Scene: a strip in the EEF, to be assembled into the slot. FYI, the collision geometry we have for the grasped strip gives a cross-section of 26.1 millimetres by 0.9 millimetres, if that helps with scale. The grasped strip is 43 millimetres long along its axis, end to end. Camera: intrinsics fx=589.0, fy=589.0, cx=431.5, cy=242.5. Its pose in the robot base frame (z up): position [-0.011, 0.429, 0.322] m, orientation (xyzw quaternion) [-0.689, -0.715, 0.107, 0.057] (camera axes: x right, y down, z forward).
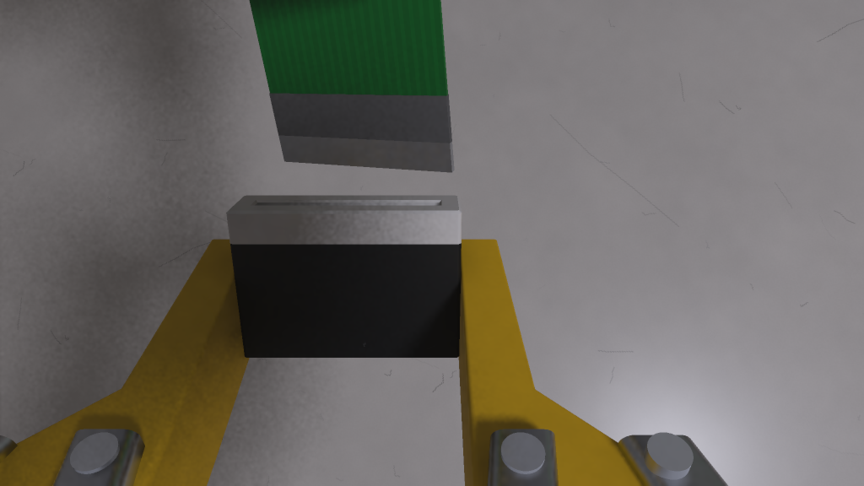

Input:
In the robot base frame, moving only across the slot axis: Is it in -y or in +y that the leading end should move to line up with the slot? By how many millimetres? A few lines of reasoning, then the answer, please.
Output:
Move right ≈ -2.7 mm, along [-0.12, 0.98, -0.18]
Move away from the camera ≈ 4.5 mm, along [-0.54, -0.21, -0.81]
y: -2.7 × 0.98 + 4.5 × -0.21 = -3.6 mm
So: 3.6 mm -y
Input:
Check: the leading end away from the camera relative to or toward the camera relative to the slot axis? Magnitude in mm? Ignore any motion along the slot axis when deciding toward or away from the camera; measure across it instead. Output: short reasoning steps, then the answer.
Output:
Leading end at (364, 165), slot at (347, 202)
Gap along the axis ≈ 6.5 mm
Pushed straight in, it lands at (366, 210)
Its miss has a component of 8.9 px toward the camera
Scale that way ≈ 1.99 px/mm
Offset = 8.9 / 1.99 = 4.5 mm
So: 4.5 mm toward
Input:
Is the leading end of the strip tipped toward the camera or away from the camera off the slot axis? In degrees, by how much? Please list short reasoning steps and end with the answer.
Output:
Leading end at (364, 165)
10 mm back along its center line: (353, 93)
If it were straight, that would be at (361, 91)
The difference has a component of 1.1 px toward the camera
At about 0.84 px/mm, that's 1.1 / 0.84 = 1.3 mm
Its tail end leans asin(1.3 / 10) = 7° that way, so its leading end points away from the camera
So: 7° away
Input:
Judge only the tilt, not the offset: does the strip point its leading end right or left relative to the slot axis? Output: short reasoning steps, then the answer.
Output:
Leading end at (364, 165)
10 mm back along its center line: (353, 93)
If it were straight, that would be at (361, 91)
The difference has a component of 8.2 px left
At about 7.67 px/mm, that's 8.2 / 7.67 = 1.1 mm
Its tail end leans asin(1.1 / 10) = 6° that way, so its leading end points right
So: Right
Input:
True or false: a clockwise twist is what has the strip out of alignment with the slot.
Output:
True
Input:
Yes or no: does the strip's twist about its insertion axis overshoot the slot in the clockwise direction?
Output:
Yes
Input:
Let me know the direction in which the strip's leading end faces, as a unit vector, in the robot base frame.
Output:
[0.73, 0.08, -0.67]
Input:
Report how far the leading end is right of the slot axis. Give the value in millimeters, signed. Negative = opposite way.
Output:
2.7
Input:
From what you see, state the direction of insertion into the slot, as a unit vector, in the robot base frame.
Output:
[0.83, 0.00, -0.56]
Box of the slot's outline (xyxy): [253, 200, 439, 204]
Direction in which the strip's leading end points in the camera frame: [0.09, 0.87, 0.48]
